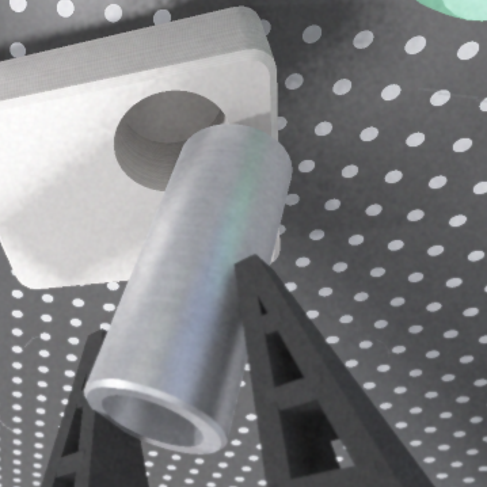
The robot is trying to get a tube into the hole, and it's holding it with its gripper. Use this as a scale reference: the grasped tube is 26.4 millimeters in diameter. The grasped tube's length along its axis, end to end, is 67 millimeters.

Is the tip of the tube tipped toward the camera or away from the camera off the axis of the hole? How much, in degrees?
toward, 8°
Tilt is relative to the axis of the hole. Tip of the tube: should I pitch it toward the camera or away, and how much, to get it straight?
Away, 8°
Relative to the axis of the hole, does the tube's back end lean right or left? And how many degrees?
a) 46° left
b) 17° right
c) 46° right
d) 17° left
d
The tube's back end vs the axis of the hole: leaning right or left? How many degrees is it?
left, 17°
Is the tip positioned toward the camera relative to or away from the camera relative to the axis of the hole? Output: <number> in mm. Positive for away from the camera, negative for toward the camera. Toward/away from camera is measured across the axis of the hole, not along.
+6
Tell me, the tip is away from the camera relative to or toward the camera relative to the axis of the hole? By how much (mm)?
away, 6 mm
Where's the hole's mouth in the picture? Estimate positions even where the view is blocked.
(171, 144)
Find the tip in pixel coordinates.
(233, 167)
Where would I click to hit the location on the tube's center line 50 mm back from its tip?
(176, 342)
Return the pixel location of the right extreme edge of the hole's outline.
(231, 136)
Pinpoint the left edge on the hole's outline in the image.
(114, 152)
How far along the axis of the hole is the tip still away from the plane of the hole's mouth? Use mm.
5 mm
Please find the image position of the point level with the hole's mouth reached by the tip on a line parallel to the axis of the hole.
(231, 155)
